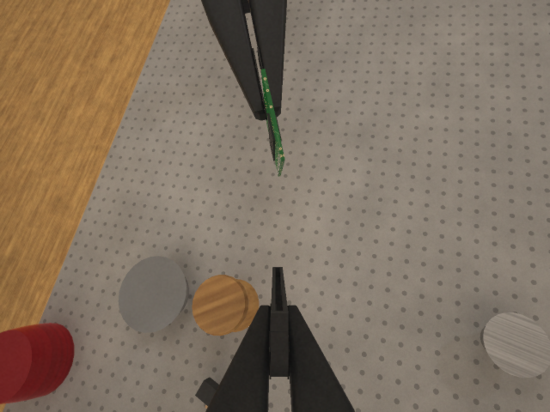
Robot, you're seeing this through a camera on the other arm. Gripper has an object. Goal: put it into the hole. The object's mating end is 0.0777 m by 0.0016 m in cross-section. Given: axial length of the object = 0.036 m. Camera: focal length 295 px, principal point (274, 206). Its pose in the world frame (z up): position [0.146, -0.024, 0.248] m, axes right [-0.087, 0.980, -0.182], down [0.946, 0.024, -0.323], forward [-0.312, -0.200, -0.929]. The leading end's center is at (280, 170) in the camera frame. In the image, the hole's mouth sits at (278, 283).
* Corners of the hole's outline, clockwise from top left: (275, 267), (279, 267), (282, 309), (276, 309)
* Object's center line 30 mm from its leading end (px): (268, 113)
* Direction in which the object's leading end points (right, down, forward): [0.22, 0.98, 0.02]
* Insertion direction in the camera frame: [0.00, 1.00, 0.00]
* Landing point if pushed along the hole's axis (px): (280, 281)
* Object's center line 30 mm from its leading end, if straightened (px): (280, 112)
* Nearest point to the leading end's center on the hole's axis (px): (278, 169)

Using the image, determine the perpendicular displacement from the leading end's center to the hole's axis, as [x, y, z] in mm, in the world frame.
[0.9, -0.8, 2.5]

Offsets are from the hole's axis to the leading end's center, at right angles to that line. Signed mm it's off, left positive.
-1.3 mm

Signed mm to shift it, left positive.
1.3 mm

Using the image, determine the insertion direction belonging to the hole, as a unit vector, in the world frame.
[0.95, 0.02, -0.32]

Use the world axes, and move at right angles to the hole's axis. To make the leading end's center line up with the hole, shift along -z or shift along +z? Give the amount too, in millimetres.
+z, 2.5 mm

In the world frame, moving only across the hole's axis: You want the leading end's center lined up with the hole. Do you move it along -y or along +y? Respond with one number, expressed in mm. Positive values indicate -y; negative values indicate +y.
0.8

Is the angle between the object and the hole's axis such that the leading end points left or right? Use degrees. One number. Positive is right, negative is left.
13

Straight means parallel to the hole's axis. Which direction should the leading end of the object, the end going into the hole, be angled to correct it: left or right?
left

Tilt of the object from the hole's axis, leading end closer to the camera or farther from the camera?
Farther

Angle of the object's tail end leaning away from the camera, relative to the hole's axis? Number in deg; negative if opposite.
-2
